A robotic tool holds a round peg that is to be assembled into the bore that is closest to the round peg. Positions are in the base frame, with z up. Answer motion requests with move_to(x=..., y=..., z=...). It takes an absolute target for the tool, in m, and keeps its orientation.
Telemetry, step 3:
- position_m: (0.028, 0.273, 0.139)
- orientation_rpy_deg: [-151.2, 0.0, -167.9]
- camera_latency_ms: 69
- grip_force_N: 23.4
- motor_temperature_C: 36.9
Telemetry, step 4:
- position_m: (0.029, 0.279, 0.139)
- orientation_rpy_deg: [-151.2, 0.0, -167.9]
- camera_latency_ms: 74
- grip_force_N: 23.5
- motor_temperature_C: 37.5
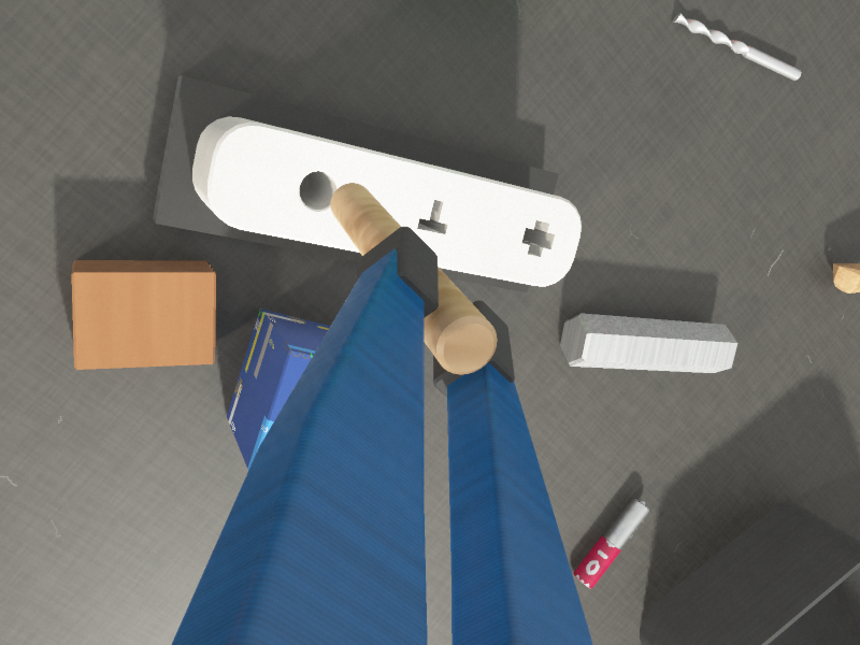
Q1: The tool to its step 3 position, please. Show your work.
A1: Now at (0.029, 0.279, 0.139)
Move by (-0.001, -0.006, 0.000)
x: 0.029 - 0.001 = 0.028
y: 0.279 - 0.006 = 0.273
z: 0.139 + 0.000 = 0.139
Answer: move_to(x=0.028, y=0.273, z=0.139)
